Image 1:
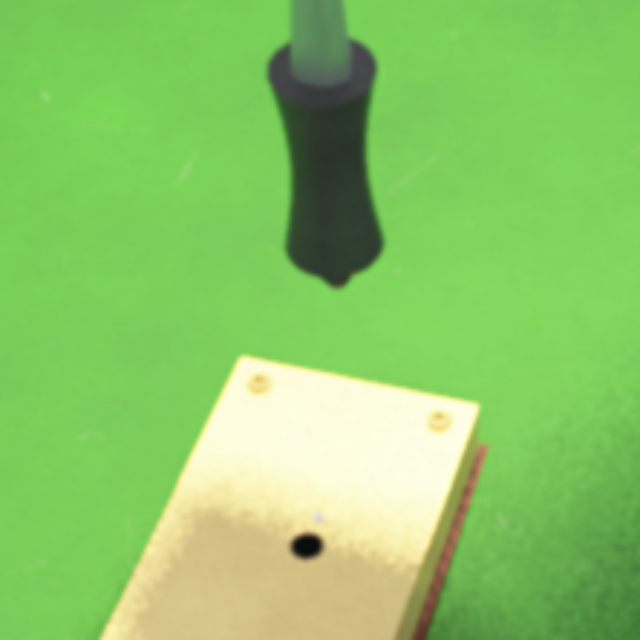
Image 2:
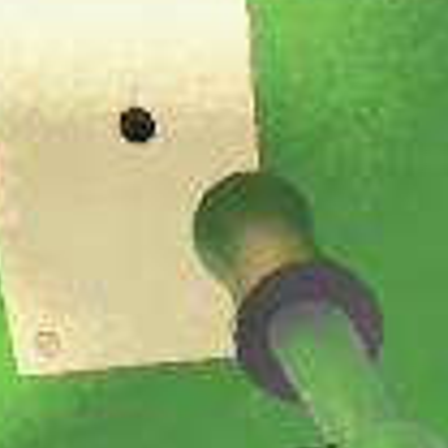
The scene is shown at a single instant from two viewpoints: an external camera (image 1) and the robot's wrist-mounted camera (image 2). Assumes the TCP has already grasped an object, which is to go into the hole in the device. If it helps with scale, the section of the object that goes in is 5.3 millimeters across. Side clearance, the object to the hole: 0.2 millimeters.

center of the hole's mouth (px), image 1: (307, 545)
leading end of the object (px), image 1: (337, 282)
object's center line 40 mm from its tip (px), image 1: (321, 58)
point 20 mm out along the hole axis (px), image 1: (297, 469)
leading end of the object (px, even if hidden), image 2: (242, 212)
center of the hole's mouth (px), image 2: (136, 125)
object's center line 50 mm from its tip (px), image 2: (340, 388)
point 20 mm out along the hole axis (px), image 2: (142, 149)
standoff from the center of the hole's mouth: 62.9 mm
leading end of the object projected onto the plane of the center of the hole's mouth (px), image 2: (195, 119)
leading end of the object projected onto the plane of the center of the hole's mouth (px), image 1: (362, 555)
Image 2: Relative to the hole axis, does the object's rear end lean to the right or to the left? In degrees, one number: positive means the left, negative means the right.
-2
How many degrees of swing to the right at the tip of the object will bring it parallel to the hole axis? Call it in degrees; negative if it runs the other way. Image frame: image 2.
+2
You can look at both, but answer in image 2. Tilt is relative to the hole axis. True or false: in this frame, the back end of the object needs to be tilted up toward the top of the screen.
True
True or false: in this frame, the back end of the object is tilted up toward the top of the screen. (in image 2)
False
